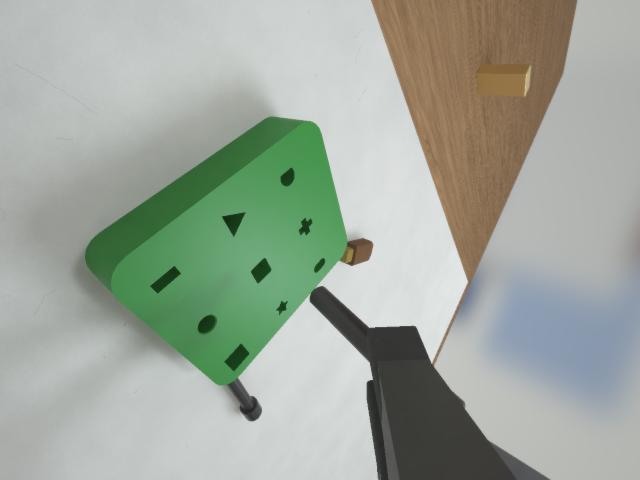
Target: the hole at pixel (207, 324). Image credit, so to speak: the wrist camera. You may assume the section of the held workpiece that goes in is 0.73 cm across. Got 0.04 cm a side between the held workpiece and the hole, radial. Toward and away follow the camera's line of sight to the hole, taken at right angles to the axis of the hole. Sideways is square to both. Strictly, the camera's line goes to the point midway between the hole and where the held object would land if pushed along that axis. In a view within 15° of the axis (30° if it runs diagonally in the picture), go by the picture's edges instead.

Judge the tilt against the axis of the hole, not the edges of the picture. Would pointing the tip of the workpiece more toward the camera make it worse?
No

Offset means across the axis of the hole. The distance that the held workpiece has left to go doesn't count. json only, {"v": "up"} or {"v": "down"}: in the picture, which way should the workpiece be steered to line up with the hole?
{"v": "down"}

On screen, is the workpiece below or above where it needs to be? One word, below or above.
above

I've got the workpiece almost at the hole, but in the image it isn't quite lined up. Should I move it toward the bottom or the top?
bottom

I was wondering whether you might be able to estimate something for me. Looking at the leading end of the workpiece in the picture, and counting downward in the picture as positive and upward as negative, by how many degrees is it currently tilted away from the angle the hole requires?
-13°
